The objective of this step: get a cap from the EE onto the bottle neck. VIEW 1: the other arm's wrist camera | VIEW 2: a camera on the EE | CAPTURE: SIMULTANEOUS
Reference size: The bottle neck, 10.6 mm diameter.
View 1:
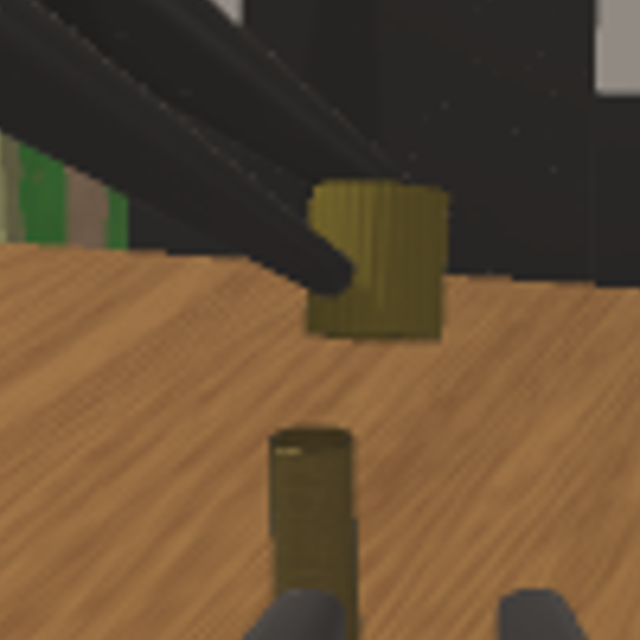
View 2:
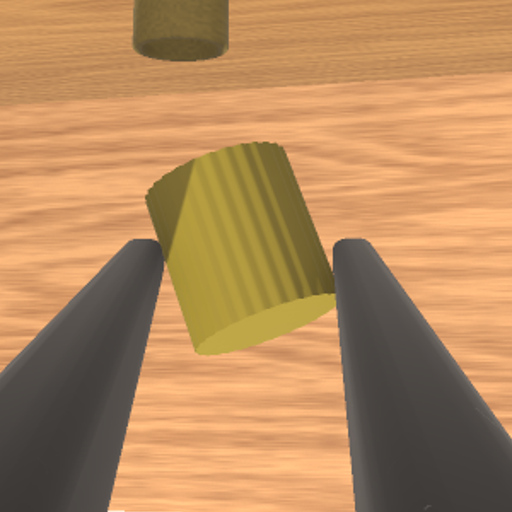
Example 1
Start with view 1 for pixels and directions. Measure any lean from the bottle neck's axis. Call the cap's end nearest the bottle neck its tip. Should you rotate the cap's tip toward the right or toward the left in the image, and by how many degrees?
Toward the right, 4.3°

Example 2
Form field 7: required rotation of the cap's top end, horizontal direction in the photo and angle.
Left, 4.3°

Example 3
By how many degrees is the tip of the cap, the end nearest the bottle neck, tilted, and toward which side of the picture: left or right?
4.3° to the left

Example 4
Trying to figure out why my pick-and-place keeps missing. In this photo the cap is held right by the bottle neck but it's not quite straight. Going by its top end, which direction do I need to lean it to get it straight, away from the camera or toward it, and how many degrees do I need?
Toward the camera, 21.3°

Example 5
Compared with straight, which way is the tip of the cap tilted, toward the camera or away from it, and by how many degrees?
Toward the camera, 21.3°

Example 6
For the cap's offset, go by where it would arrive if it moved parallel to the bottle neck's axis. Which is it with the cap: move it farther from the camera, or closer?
Move it farther from the camera, 1 mm.

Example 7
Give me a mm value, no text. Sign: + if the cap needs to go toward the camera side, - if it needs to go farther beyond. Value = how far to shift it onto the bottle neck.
-1

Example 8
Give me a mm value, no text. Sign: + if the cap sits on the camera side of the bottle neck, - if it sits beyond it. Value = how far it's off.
1

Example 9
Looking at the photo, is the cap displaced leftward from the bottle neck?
No

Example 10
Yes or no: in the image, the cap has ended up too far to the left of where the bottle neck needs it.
No
